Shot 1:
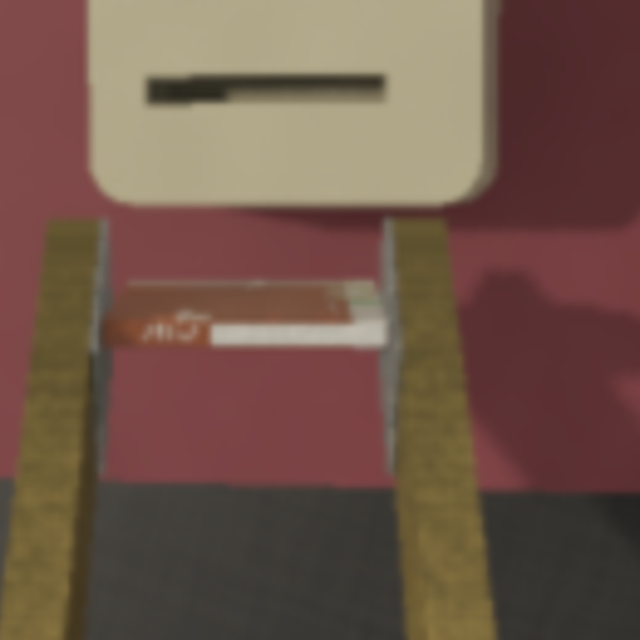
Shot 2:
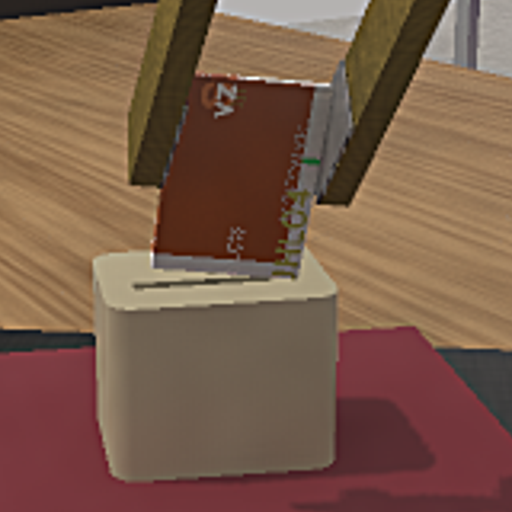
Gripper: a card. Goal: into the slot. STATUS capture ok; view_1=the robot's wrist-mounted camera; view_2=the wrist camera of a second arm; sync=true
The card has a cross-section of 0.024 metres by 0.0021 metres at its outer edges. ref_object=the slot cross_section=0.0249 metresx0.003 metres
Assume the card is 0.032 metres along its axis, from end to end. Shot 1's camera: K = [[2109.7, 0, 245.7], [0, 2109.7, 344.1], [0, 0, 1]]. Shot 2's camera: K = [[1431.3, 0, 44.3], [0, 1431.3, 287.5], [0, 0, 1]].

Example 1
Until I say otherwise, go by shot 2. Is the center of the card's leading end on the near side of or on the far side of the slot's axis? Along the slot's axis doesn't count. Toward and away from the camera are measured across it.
Near side
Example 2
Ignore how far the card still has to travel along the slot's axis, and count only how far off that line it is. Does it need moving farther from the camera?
Yes.
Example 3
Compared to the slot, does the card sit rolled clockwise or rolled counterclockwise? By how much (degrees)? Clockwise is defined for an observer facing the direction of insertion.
0°
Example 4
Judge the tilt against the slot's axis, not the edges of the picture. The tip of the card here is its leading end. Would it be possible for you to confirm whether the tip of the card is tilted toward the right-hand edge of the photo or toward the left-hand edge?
It is tilted toward the left-hand edge.
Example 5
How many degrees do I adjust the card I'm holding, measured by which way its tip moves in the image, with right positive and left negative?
9°
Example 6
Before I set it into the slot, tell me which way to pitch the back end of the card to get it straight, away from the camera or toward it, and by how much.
Away from the camera by 2°
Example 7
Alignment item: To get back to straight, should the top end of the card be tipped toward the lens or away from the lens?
The top end should be tipped 2° away from the lens.
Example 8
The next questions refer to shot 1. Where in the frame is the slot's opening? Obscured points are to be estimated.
(264, 89)
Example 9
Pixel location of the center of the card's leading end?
(250, 290)
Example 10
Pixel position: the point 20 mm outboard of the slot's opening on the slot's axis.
(230, 79)
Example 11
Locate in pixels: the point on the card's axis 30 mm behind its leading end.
(244, 331)
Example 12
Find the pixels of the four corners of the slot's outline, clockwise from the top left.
(144, 75), (386, 73), (386, 103), (144, 104)
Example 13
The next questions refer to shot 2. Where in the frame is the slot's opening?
(203, 282)
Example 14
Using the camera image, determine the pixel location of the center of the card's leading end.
(223, 272)
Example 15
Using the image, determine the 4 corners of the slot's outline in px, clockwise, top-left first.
(132, 283), (271, 274), (275, 280), (134, 289)
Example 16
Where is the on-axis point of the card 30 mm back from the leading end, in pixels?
(253, 91)
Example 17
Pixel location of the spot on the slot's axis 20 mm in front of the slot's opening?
(202, 172)
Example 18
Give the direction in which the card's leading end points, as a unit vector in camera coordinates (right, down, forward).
[-0.10, 0.92, 0.38]
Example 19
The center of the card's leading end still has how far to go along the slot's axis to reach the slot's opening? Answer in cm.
0.9 cm
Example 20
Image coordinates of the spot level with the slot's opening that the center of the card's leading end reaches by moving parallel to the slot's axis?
(223, 321)
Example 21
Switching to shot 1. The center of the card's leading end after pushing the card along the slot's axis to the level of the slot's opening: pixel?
(263, 286)
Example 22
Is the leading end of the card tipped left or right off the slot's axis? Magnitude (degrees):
Left, 8°
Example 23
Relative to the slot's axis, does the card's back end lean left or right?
Right
